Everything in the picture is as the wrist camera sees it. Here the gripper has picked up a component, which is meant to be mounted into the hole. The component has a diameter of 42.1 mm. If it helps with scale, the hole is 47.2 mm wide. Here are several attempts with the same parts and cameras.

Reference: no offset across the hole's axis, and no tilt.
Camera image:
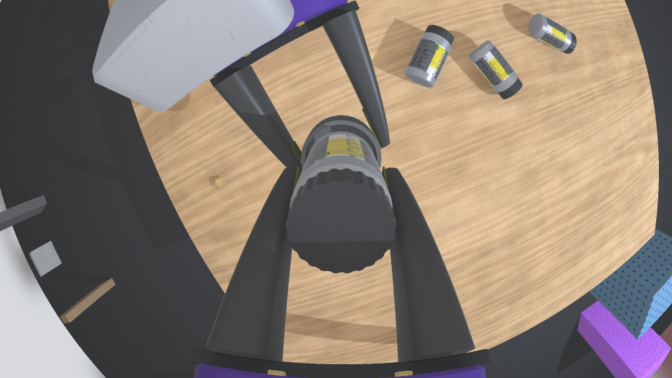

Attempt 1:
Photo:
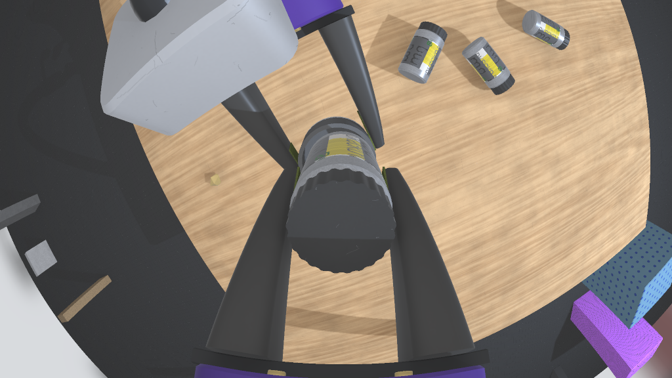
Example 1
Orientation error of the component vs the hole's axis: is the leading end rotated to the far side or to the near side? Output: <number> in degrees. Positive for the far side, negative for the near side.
2.2

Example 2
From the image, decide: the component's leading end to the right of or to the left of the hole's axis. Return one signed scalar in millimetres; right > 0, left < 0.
2.5

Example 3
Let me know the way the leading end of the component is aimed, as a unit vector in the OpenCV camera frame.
[0.02, -0.40, 0.92]

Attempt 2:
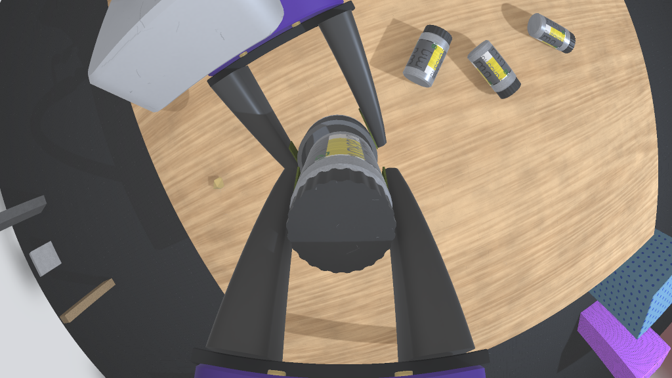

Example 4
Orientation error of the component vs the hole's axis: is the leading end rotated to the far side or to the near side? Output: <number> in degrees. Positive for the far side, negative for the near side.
0.1

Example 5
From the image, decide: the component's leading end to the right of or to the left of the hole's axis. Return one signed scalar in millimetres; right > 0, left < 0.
2.3

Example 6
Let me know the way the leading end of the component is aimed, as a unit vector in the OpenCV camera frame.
[0.02, -0.40, 0.92]

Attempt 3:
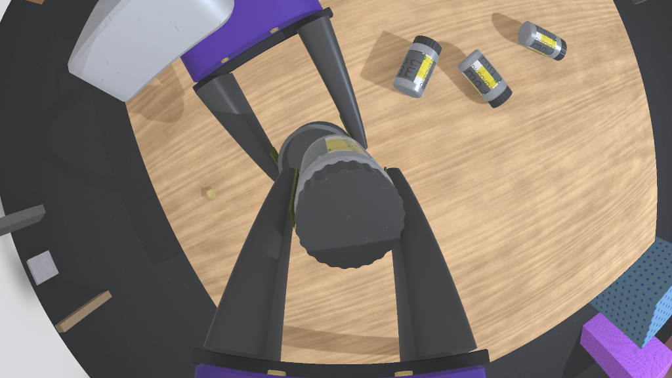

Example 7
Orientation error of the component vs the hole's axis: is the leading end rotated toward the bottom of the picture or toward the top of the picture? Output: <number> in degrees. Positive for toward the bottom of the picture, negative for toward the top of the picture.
0.2

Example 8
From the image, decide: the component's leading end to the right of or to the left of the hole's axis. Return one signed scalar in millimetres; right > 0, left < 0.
11.9

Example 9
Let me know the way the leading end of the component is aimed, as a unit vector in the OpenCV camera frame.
[-0.07, -0.33, 0.94]

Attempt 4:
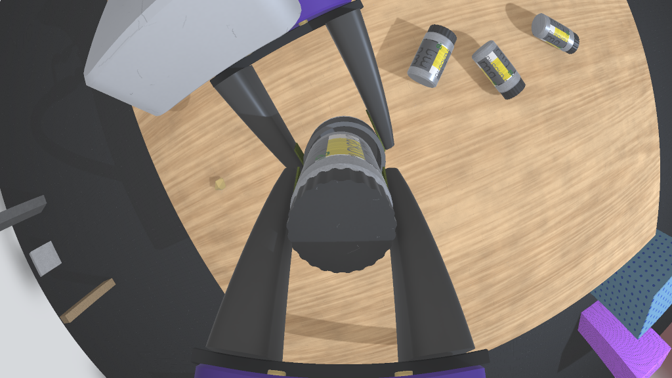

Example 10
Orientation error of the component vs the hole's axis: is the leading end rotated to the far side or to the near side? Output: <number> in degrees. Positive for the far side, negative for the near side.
0.3

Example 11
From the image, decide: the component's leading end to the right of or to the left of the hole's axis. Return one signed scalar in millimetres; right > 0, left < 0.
-2.5

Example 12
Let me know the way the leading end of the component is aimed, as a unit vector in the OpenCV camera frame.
[0.01, -0.40, 0.92]

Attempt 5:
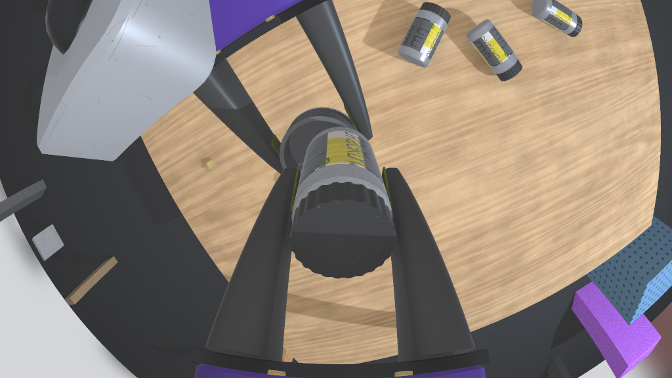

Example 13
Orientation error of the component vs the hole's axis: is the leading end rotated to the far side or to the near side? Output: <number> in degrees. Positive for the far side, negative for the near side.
0.0

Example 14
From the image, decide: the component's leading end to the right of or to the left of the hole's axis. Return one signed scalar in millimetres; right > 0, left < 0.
12.1

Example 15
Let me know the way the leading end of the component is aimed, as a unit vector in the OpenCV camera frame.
[0.00, -0.51, 0.86]

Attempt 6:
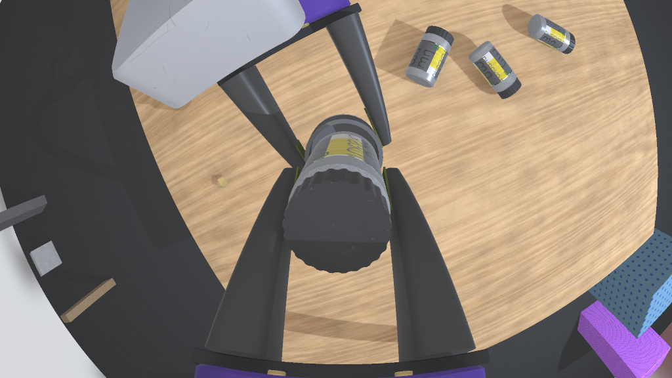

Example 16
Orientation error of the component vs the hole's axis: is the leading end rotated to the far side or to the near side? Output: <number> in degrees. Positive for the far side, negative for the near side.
0.0

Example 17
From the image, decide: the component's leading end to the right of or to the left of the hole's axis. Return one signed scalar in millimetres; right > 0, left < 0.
0.0

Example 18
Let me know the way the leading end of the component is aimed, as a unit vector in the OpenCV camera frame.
[0.06, -0.40, 0.91]

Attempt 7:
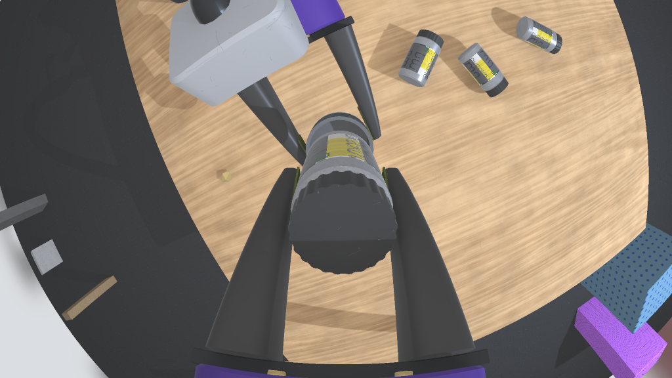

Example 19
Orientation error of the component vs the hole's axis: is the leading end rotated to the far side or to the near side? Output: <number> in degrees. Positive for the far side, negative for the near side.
-0.9

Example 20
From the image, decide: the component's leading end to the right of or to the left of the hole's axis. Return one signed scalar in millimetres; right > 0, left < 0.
0.1

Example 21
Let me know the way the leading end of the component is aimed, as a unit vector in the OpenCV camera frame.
[0.00, -0.42, 0.91]
